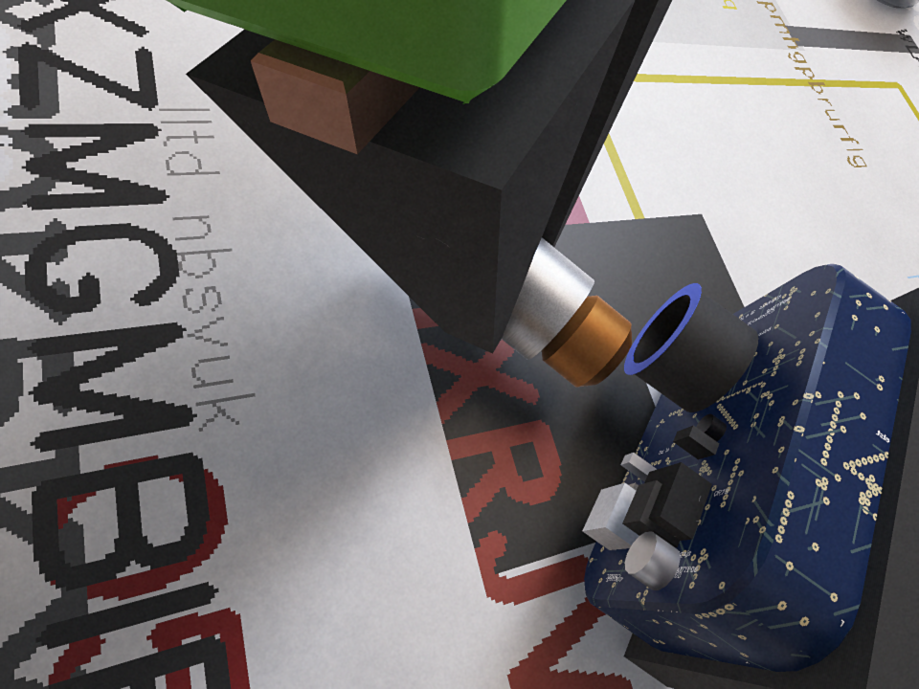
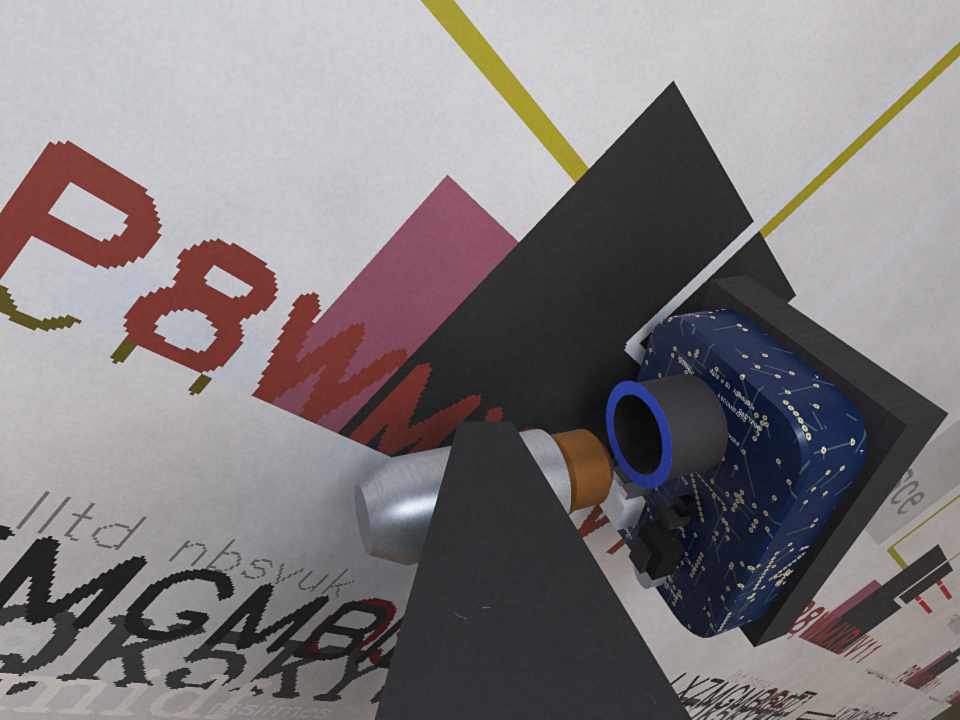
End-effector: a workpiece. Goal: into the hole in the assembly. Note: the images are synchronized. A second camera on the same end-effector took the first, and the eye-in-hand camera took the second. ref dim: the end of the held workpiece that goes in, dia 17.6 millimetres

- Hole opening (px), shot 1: [660, 329]
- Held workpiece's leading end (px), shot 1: [611, 362]
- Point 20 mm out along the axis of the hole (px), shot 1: [584, 274]
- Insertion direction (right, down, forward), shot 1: [0.82, 0.58, 0.02]
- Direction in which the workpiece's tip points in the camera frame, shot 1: [0.78, 0.63, 0.02]
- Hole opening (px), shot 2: [636, 434]
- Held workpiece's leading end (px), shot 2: [597, 464]
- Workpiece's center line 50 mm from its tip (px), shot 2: [388, 513]
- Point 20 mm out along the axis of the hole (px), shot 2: [555, 453]
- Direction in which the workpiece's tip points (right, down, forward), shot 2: [0.91, -0.13, 0.39]
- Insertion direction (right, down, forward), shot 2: [0.93, -0.16, 0.33]
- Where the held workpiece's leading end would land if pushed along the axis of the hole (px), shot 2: [615, 459]
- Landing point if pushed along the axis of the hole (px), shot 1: [631, 376]
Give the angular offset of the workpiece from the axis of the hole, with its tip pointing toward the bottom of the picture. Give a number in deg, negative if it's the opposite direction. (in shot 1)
4
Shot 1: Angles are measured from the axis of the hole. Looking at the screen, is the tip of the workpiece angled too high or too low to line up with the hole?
Too low
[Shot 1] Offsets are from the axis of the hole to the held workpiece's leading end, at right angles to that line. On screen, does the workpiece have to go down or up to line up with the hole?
Up
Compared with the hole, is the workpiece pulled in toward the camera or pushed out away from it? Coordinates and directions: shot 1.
Pulled in
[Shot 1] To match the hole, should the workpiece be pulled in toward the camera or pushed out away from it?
Pushed out
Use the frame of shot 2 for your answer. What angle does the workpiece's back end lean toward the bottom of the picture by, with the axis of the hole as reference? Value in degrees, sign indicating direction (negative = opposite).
-1
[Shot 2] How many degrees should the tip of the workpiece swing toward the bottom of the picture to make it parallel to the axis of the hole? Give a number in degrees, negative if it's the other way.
-1
